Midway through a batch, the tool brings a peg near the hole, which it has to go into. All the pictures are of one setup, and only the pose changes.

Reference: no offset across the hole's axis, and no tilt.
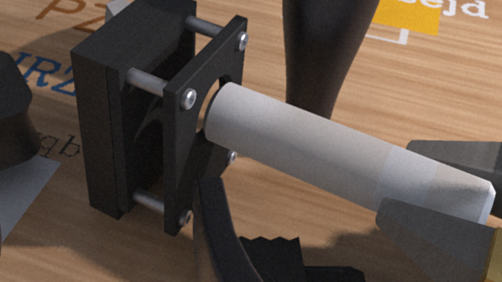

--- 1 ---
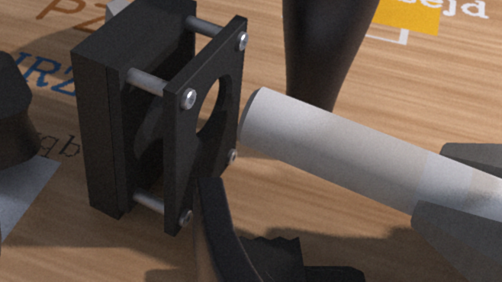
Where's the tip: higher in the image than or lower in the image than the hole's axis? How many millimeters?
higher, 2.7 mm
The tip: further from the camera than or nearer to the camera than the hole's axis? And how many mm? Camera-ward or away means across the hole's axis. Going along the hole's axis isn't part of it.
further, 4.8 mm

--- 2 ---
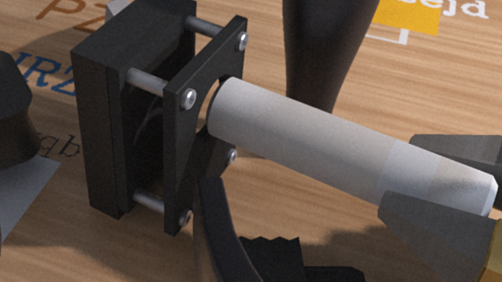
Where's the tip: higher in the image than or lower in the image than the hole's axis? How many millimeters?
higher, 1.9 mm
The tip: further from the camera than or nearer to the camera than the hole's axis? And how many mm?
further, 0.5 mm

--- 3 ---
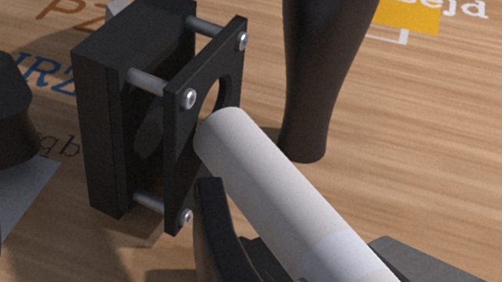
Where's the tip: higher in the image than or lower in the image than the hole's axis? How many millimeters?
lower, 5.7 mm
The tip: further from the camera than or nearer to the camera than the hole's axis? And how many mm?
nearer, 2.4 mm

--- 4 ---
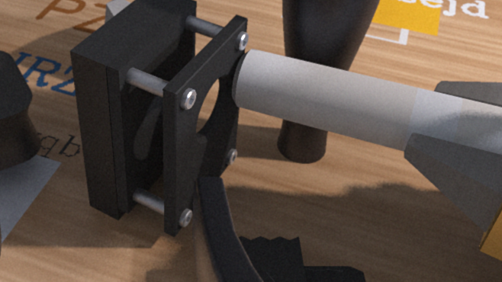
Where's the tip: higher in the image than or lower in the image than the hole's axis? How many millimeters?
higher, 13.4 mm
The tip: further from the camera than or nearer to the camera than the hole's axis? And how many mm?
further, 8.8 mm

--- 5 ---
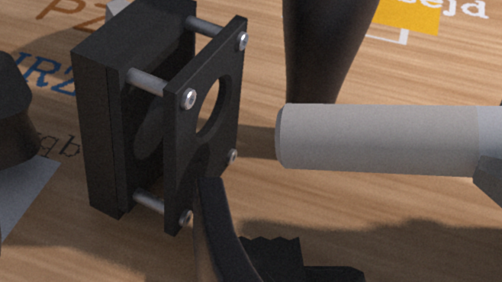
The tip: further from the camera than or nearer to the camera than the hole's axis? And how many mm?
further, 0.3 mm

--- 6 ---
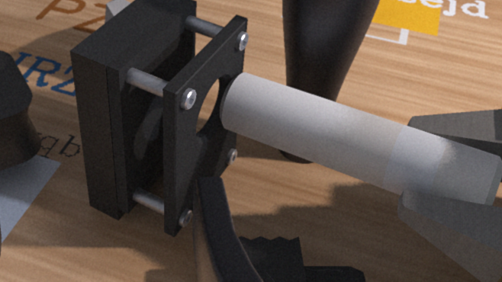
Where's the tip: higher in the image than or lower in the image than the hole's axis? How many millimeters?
higher, 5.2 mm
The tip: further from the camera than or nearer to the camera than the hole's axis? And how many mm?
further, 9.3 mm
